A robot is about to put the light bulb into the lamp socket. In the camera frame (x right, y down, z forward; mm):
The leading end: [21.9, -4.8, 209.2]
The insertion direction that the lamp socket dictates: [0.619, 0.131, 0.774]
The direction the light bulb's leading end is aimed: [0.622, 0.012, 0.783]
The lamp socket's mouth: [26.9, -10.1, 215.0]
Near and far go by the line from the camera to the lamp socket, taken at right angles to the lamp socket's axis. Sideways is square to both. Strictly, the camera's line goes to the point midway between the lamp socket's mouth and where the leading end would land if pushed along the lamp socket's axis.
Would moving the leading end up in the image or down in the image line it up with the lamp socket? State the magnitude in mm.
up, 6.1 mm

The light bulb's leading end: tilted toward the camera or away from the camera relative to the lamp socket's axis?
away

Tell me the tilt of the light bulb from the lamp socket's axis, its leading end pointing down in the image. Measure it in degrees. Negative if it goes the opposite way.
-6.5
